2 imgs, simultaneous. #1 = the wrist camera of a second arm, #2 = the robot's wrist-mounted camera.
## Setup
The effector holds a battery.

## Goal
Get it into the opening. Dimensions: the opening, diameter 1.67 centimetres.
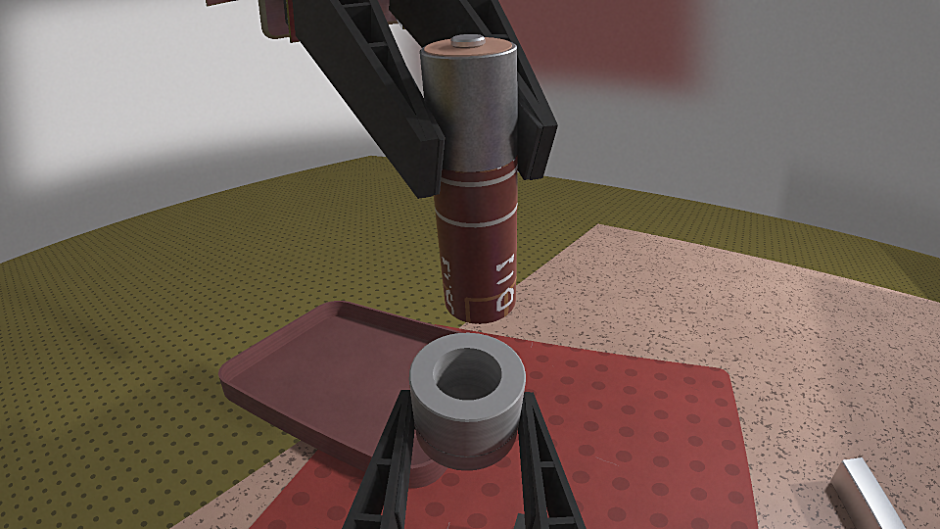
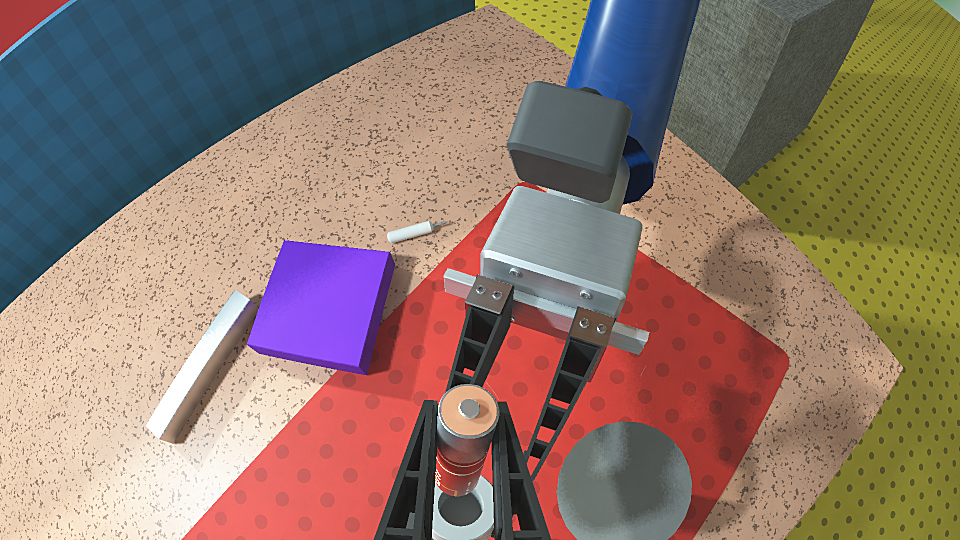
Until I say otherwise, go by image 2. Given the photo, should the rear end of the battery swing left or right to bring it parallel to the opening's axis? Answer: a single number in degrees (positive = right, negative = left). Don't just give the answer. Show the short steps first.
Tip at (456, 475)
50 mm back along its center line: (469, 409)
If it were straight, that would be at (454, 409)
The difference has a component of 14.2 px right
At about 4.33 px/mm, that's 14.2 / 4.33 = 3.3 mm
Its rear end leans asin(3.3 / 50) = 4° that way, so its tip points left
Answer: -4
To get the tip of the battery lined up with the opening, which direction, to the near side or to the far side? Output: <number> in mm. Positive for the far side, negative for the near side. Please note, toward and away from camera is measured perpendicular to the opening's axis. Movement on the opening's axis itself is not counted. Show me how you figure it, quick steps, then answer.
Image 2: tip at (456, 475), opening at (460, 504)
Image 1: tip at (480, 300), opening at (467, 372)
Let g be the gap along the axis, d the offset away from image 2's camera, and s the offset to the right in image 2
s ≈ -1.2 mm
In image 2 it looks 9.5 mm out along the axis: 0.25 g + 0.97 d + 0.01 s = 9.5
In image 1 it looks 14.6 mm out along the axis: 0.64 g - 0.7 d - 0.31 s = 14.6
Solving: g = 25.7 mm, d = 3.2 mm
Answer: -3.2
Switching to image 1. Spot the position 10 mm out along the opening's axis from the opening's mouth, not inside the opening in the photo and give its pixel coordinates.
(467, 344)
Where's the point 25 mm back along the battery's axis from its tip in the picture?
(475, 191)
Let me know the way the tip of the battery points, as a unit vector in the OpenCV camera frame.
[0.05, 0.79, 0.62]
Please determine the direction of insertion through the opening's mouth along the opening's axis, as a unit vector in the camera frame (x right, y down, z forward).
[-0.01, 0.80, 0.60]
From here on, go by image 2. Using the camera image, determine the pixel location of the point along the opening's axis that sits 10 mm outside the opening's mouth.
(460, 497)
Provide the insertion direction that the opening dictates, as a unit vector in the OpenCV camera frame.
[-0.03, 0.67, 0.74]
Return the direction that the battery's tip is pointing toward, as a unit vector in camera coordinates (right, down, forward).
[-0.10, 0.67, 0.74]
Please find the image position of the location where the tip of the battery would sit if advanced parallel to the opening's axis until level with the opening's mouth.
(457, 496)
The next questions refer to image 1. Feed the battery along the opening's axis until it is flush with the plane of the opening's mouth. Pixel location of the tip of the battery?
(477, 380)
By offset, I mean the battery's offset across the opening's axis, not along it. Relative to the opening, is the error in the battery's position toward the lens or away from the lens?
Toward the lens
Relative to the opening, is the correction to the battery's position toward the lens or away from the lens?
Away from the lens
